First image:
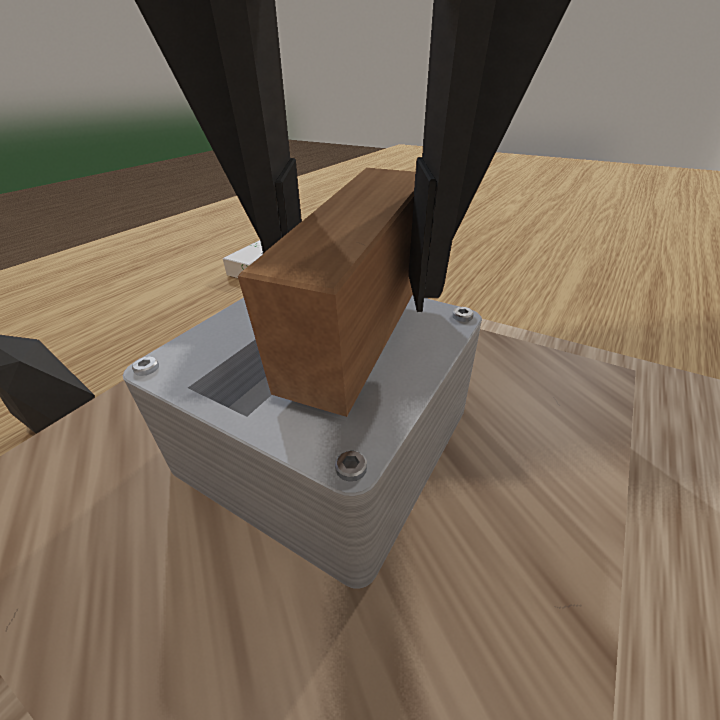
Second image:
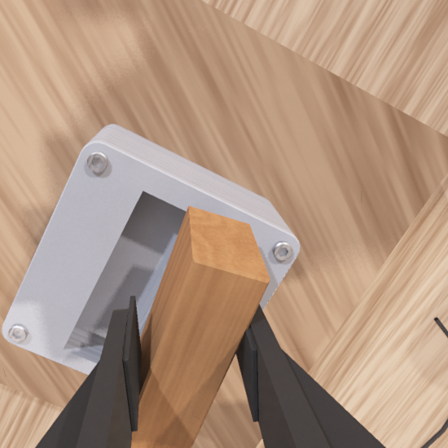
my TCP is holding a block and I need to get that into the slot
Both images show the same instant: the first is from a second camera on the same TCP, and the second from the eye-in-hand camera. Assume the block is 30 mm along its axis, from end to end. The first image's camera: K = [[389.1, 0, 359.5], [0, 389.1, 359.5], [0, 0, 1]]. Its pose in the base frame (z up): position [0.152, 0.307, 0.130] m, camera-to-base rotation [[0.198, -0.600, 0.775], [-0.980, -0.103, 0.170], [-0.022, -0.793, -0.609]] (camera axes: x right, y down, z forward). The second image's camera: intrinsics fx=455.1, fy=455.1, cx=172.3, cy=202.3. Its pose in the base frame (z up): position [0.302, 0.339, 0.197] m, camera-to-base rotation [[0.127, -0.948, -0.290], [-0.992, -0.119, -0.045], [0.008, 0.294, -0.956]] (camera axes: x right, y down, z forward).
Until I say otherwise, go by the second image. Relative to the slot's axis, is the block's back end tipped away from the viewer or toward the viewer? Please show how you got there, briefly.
If it were straight, the block would be seen about 29° from end-on
It's seen about 34° from end-on
Its back end leans 34 - 29 = 5° away from the viewer, so its leading end points toward the viewer
Final answer: away
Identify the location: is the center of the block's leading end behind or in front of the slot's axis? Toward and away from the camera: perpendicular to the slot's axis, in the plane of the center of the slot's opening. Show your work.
The second image: leading end at (185, 298), slot at (128, 287)
The first image: leading end at (359, 327), slot at (297, 336)
Let g be the gap along the axis, d the offset away from the second image's camera, and s the offset to the right in the second image
s ≈ 17.3 mm
In the second image it looks 0.7 mm out along the axis: 0.47 g + 0.88 d - 0.11 s = 0.7
In the first image it looks 0.3 mm out along the axis: 0.84 g - 0.52 d - 0.18 s = 0.3
Solving: g = 4.4 mm, d = 0.6 mm
Final answer: behind
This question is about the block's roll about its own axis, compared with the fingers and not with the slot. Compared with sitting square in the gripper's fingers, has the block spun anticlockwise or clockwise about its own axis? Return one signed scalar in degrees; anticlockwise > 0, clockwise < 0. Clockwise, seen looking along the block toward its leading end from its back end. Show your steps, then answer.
Across its leading end, its midline runs from (158, 291) to (211, 306)
Square in the fingers, that would run from (157, 300) to (213, 297)
So it's rolled about 22° clockwise
Final answer: -22
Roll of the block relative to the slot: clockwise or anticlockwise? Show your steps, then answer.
Across its leading end, its midline runs from (158, 291) to (211, 306)
Matched to the slot, that would run from (160, 288) to (210, 309)
So it's rolled about 9° anticlockwise
Final answer: anticlockwise
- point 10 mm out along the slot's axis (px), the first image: (293, 304)
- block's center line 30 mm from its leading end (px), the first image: (354, 213)
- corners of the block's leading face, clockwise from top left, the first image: (368, 269), (420, 278), (345, 415), (275, 395)
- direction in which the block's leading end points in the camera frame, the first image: [0.04, 0.74, 0.67]
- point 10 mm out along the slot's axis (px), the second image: (125, 303)
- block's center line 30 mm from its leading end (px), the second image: (188, 370)
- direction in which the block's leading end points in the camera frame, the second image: [0.00, -0.38, 0.93]
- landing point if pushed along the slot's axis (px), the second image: (185, 291)
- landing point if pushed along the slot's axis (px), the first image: (360, 341)
